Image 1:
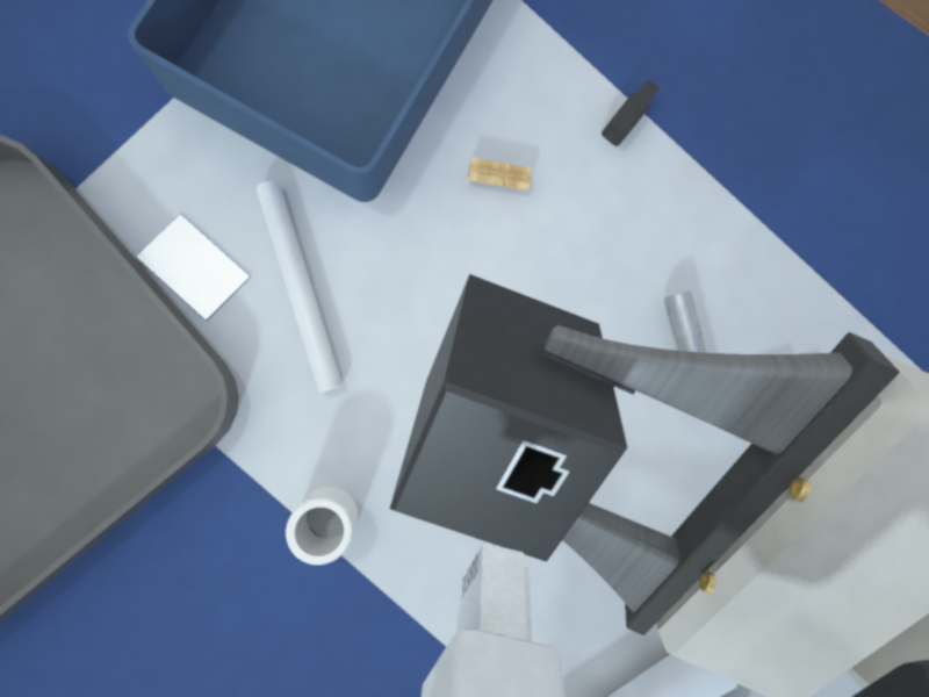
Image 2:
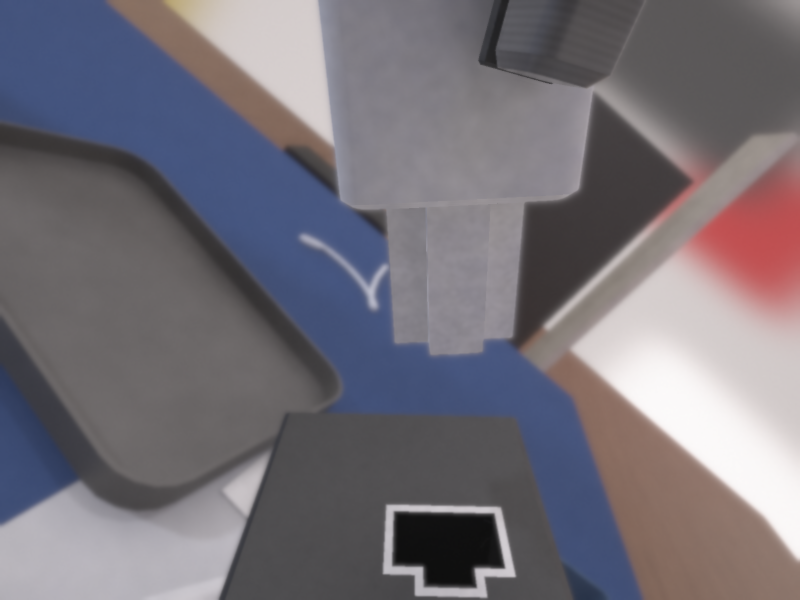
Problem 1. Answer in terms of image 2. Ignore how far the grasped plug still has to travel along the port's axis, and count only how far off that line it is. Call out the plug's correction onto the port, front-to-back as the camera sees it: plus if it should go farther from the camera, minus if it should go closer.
-6.5 mm

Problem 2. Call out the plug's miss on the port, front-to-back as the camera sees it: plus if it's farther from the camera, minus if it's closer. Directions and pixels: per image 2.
+6.5 mm

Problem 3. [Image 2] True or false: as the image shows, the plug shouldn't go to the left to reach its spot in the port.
True

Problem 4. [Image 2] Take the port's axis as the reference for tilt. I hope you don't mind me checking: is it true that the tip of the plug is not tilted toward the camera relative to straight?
Yes

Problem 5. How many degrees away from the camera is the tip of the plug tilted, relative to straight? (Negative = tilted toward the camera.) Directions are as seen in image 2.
4.6°

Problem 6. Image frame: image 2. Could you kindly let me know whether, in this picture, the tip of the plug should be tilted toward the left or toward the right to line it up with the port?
The tip should be tilted toward the left.

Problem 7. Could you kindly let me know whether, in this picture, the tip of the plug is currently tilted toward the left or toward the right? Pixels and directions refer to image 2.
The tip is tilted toward the right.

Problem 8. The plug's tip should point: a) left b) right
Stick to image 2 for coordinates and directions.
a

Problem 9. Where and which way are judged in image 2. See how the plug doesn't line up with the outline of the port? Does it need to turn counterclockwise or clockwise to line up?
clockwise

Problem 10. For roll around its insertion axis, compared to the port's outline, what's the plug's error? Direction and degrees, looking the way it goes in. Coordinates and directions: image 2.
Counterclockwise 1.9°

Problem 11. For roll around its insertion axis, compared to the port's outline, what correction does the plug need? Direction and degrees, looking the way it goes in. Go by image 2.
Clockwise 1.9°
